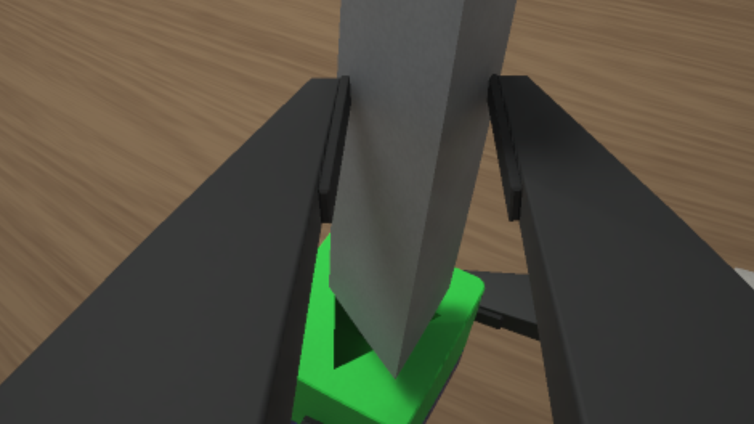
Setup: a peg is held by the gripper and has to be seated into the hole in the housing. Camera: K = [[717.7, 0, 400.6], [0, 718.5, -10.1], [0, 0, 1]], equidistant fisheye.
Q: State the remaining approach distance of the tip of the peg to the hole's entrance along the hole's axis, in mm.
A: 5.4 mm
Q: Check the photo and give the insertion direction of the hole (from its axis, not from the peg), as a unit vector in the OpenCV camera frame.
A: [-0.08, 0.81, 0.58]
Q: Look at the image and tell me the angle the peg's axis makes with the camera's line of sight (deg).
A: 31.5
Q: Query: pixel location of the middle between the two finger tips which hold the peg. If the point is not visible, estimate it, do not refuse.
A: (419, 88)
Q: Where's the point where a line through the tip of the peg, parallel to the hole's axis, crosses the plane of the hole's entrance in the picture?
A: (389, 329)
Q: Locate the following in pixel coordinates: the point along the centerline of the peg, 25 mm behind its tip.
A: (402, 243)
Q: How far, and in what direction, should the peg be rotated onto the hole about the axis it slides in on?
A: 30.7 degrees clockwise
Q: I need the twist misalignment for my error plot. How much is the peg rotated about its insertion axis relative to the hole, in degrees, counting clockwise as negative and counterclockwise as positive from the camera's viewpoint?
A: 30.7°
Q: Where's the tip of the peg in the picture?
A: (391, 317)
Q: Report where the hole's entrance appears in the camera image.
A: (370, 315)
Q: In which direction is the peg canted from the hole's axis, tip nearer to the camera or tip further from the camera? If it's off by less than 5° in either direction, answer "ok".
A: ok
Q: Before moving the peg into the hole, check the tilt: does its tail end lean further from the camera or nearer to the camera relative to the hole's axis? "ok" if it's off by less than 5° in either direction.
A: ok
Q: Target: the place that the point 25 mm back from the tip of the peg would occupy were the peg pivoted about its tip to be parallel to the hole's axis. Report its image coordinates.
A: (401, 248)
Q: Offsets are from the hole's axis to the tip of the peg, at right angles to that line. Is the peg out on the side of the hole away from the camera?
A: No
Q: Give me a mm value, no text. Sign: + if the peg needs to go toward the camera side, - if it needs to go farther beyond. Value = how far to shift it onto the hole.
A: -2.8
